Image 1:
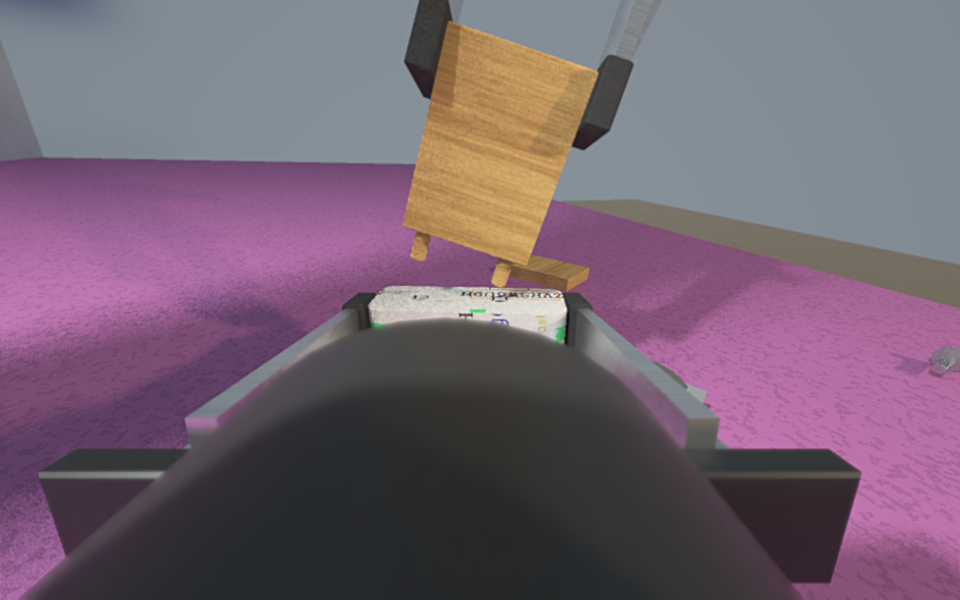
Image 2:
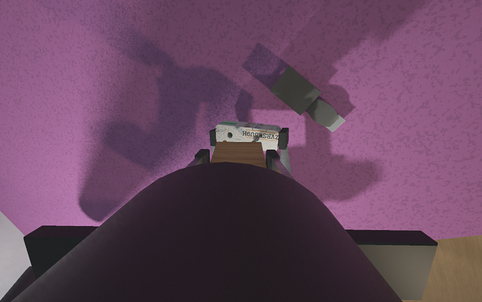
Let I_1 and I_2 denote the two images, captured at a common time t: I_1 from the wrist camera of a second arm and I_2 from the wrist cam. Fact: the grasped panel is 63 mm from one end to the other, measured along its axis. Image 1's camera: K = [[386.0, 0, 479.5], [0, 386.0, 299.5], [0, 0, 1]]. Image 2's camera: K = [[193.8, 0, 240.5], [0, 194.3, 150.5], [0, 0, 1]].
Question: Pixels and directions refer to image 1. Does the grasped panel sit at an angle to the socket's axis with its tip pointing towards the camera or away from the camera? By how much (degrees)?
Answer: 3° away
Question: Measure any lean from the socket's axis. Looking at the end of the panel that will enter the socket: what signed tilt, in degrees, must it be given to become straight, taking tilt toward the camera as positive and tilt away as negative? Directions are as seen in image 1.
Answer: 3°
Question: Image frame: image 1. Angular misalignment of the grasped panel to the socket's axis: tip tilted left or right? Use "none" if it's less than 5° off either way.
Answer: Left
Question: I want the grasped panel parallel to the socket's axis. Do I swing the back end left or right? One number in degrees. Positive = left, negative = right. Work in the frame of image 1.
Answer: 18
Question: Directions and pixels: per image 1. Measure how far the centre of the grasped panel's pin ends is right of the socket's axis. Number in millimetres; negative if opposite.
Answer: -0.2
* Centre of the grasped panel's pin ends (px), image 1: [457, 271]
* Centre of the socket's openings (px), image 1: [459, 297]
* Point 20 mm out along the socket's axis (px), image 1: [457, 238]
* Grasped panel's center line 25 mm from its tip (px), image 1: [480, 195]
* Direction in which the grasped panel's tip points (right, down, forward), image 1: [-0.29, 0.87, 0.39]
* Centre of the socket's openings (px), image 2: [242, 136]
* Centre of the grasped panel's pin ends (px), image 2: [239, 142]
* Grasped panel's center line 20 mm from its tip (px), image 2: [238, 151]
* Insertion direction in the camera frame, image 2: [0.32, -0.41, 0.86]
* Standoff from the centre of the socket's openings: 9.7 mm
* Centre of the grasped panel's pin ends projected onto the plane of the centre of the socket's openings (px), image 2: [242, 138]
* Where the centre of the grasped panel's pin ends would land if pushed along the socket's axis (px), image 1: [458, 299]
